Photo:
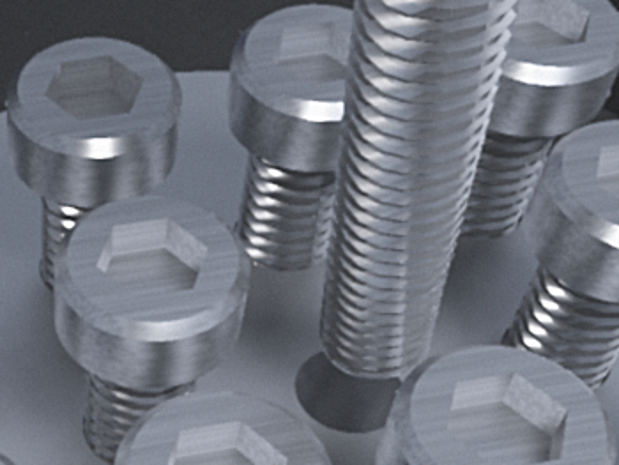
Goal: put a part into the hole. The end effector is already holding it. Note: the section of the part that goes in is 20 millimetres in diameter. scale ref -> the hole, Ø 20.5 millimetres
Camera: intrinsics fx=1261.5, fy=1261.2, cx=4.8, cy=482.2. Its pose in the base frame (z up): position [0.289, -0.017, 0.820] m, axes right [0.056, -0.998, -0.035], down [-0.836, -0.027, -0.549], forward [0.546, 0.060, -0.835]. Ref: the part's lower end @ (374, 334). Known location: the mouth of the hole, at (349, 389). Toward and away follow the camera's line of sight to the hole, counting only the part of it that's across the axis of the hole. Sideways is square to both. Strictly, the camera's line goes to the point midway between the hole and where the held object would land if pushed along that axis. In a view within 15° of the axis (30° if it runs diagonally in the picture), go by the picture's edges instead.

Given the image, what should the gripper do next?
Swing the part's tail end 4° right and 10° farther from the camera, pivoting on its lower end. Shift the part 0.0013 m left and 0.0016 m closer to the camera. Then slide it straight in.

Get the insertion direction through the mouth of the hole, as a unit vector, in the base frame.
[0.00, 0.00, -1.00]

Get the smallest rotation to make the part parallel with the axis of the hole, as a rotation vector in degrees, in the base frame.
[7, 8, 0]

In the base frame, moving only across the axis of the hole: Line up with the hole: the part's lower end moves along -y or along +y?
+y
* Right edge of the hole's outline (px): (403, 404)
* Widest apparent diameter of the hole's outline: 110 px
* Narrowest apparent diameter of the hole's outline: 84 px
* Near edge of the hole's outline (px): (336, 430)
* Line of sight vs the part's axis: 32°
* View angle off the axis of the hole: 39°
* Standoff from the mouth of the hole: 0.0148 m
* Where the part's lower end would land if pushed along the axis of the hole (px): (357, 385)
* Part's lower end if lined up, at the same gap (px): (365, 339)
